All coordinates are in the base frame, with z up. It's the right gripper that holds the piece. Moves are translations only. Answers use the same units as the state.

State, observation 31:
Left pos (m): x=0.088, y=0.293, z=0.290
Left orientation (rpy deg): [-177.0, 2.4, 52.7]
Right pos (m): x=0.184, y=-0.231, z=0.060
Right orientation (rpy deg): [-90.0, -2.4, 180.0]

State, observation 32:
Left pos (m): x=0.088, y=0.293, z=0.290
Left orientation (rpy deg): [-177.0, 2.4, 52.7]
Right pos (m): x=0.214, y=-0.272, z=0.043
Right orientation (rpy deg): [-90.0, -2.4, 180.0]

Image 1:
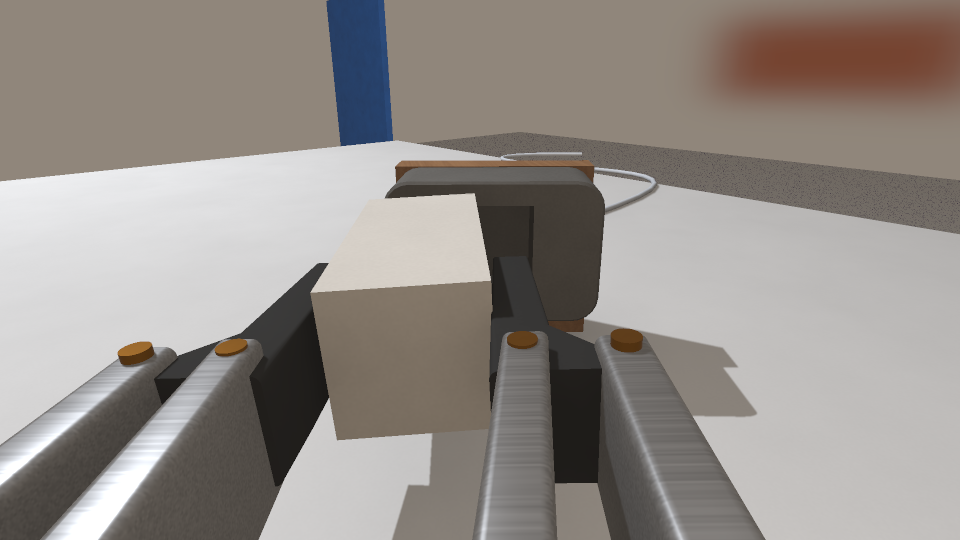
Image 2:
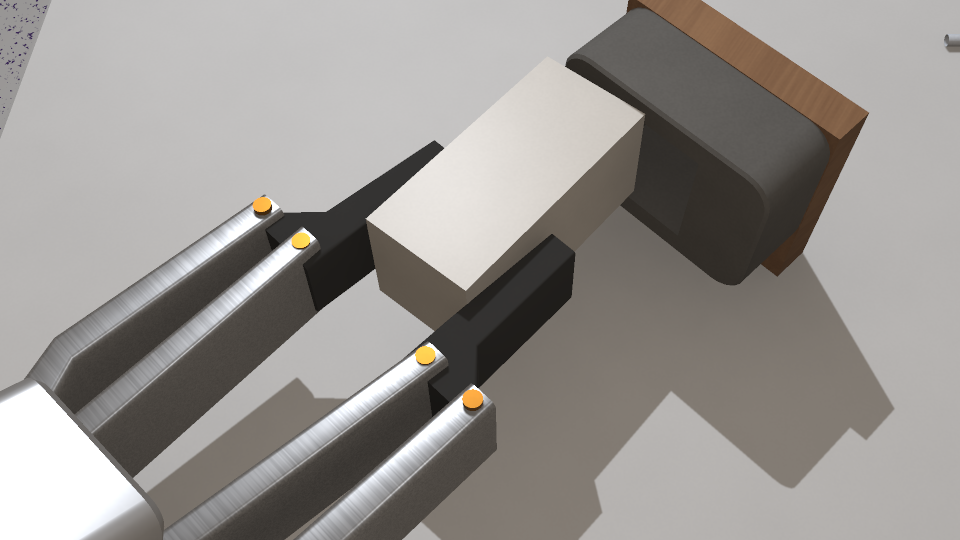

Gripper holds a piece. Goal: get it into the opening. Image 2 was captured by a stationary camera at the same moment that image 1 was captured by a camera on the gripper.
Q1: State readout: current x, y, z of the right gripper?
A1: x=0.214, y=-0.272, z=0.043
